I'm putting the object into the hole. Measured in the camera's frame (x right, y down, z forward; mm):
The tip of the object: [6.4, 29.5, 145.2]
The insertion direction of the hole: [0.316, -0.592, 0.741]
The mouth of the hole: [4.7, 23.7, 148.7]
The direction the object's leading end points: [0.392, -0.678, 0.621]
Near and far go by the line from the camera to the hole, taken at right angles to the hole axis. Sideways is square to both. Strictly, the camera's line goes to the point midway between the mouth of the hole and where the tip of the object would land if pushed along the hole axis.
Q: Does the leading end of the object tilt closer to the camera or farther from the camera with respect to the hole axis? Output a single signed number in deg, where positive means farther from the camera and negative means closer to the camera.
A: -9

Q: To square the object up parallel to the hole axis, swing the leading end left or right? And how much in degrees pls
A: left, 3 degrees

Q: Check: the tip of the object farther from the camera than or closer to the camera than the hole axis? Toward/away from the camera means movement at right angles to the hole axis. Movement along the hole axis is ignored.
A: farther

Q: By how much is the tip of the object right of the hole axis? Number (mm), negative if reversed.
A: 4.0
